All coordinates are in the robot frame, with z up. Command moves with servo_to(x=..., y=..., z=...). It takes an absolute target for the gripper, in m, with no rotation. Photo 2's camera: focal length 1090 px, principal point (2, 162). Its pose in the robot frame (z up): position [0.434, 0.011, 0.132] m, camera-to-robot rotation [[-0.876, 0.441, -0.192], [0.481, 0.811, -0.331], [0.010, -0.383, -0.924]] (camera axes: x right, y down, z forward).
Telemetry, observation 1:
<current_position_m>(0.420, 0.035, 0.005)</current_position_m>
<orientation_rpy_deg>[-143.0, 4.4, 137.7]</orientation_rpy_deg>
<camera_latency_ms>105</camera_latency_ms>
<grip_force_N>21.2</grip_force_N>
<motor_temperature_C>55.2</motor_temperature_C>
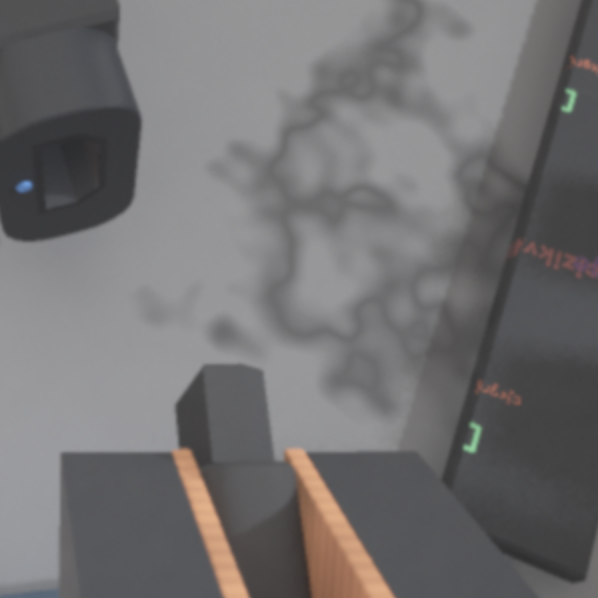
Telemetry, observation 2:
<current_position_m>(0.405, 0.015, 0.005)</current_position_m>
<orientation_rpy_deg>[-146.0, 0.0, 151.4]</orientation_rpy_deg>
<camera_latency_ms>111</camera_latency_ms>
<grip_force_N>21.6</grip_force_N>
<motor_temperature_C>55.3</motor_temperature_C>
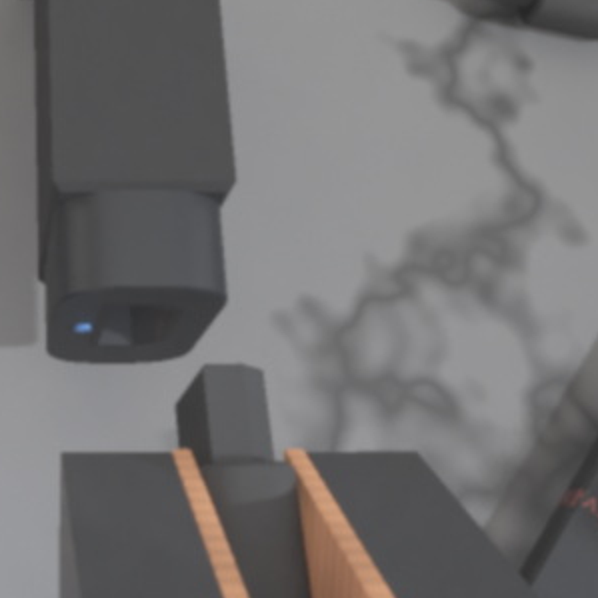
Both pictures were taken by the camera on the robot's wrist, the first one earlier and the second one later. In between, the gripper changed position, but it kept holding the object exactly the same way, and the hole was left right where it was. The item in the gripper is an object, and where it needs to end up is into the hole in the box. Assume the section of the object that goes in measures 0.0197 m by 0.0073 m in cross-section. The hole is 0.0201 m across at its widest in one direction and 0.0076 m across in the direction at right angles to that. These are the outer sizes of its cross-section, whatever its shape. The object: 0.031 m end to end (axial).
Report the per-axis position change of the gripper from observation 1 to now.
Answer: (-0.015, -0.020, 0.000)
